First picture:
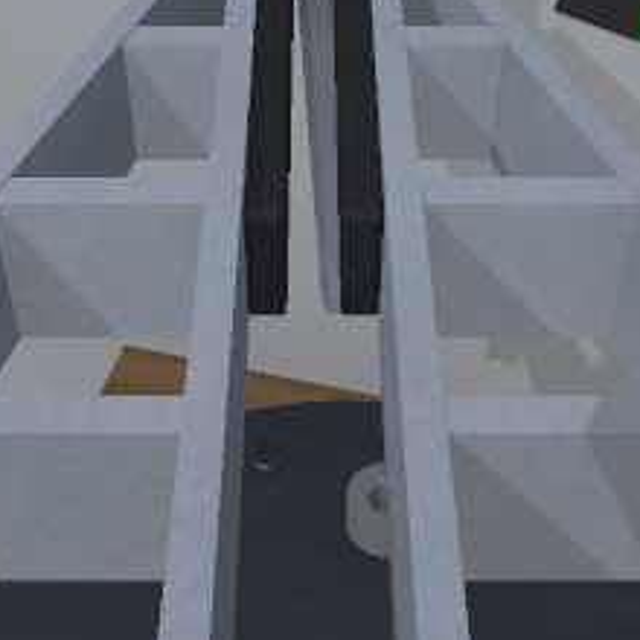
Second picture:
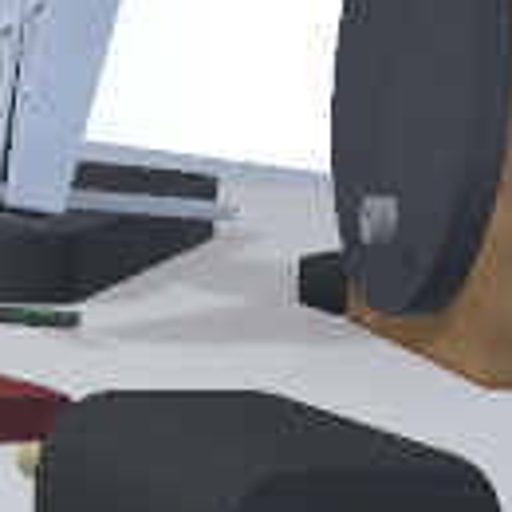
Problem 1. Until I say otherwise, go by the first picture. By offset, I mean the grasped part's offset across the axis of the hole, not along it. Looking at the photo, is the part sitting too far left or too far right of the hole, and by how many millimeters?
Too far left, 6.1 mm
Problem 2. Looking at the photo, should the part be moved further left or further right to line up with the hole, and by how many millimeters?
Further right, 6.1 mm
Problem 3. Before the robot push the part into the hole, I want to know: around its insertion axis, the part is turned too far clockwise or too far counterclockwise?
Too far counterclockwise
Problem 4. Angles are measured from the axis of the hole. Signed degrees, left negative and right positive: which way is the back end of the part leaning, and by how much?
-5°
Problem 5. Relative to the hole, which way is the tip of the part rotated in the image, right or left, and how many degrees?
Right, 5 degrees
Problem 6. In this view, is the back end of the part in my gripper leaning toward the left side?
Yes
